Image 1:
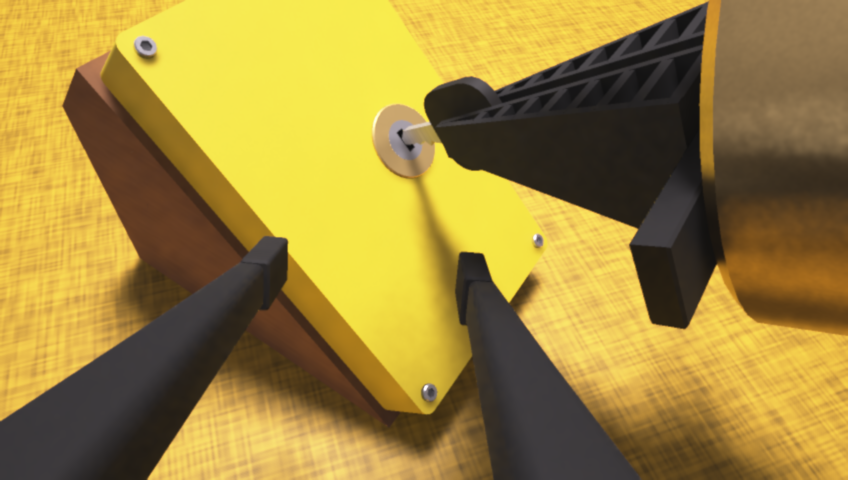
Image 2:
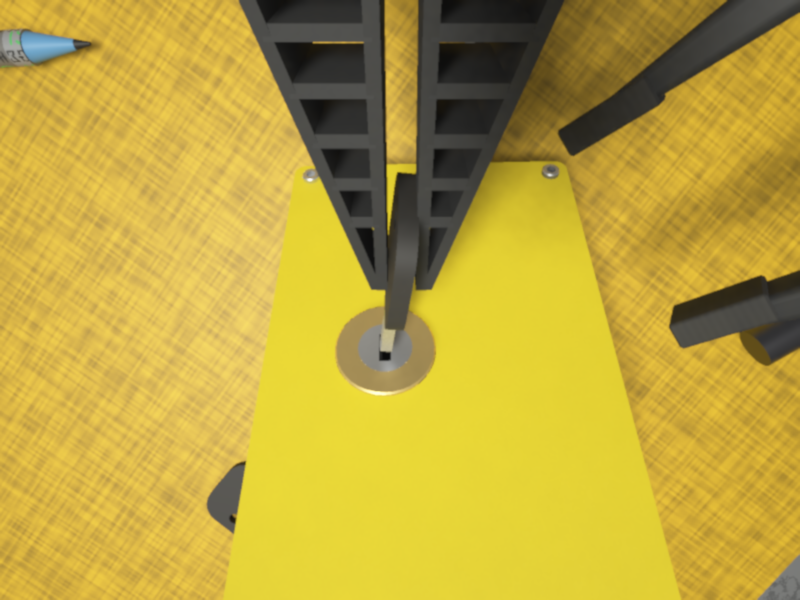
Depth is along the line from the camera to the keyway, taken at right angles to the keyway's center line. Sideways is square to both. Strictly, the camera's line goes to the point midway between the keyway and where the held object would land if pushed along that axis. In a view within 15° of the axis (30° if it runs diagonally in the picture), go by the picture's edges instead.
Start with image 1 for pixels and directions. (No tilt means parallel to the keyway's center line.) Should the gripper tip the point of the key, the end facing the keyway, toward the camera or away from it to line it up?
Toward the camera
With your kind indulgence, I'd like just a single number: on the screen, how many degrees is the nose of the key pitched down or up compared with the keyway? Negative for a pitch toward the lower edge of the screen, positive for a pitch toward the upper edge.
+9°
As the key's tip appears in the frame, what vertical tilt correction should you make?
Tip tilted down
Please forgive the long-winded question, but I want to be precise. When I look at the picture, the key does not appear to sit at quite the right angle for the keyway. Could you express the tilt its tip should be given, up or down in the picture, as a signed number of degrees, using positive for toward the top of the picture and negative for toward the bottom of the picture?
-9°
